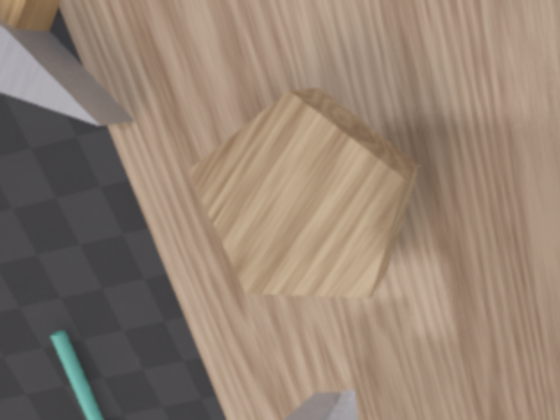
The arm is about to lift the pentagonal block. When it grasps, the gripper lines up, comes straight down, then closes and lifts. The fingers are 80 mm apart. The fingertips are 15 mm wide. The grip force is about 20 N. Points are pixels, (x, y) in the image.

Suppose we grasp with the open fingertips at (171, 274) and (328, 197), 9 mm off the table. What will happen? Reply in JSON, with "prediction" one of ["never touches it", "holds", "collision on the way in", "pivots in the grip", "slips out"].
{"prediction": "collision on the way in"}
